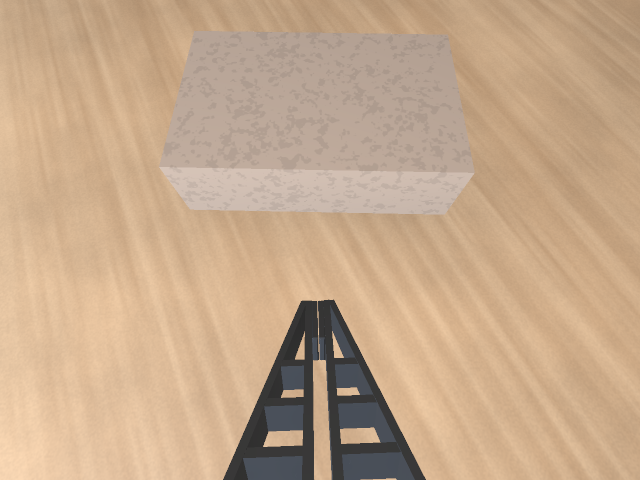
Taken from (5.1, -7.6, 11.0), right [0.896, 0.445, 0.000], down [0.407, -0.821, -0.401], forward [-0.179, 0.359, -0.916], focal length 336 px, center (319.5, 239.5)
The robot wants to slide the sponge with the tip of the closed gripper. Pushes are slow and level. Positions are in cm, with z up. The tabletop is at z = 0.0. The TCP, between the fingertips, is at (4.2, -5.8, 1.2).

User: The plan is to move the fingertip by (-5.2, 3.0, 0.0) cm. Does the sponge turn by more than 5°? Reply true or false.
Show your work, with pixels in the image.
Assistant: The push goes from (317, 310) to (223, 168).
In the image, it goes mostly up.
The center of mass is at (318, 122).
The push's line passes left of the center of mass.
Pushing up, left of the center of mass, turns it clockwise.
Answer: true
